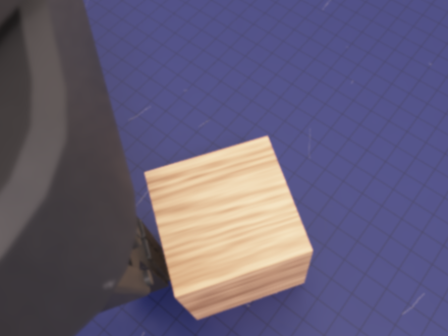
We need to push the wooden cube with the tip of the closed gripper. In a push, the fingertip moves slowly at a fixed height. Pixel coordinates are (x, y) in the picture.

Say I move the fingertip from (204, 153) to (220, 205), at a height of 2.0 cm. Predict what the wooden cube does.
It slides along with almost no turn.

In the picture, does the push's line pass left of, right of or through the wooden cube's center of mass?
Through it

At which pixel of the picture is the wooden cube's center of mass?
(230, 232)

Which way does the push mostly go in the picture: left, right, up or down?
down
